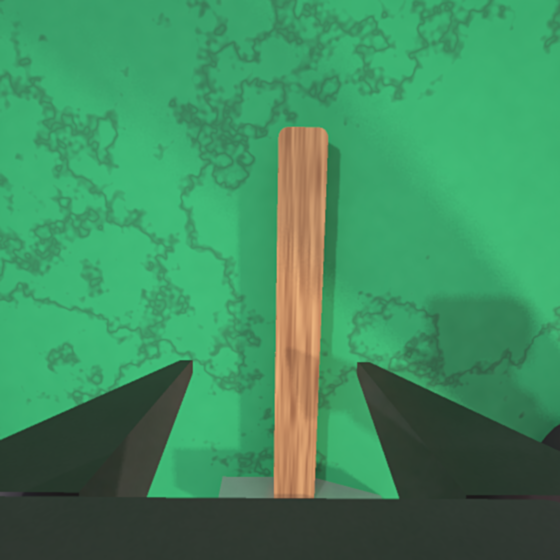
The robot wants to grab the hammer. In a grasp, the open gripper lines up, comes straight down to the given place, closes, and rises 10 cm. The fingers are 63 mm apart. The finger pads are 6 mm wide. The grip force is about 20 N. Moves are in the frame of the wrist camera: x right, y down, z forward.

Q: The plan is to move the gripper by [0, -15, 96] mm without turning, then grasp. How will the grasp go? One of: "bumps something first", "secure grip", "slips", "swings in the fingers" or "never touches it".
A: swings in the fingers

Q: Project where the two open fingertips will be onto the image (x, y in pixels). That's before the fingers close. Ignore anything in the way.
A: [227, 307] and [325, 309]

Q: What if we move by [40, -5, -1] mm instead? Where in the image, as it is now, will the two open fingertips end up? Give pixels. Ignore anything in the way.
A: [296, 353] and [461, 355]

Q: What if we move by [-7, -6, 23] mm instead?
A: [189, 341] and [330, 342]

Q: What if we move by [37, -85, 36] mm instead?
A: [286, 172] and [417, 174]

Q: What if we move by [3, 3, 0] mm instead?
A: [199, 373] and [363, 374]

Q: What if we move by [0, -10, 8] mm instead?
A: [197, 337] and [352, 339]

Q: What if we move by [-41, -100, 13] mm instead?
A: [103, 120] and [253, 123]
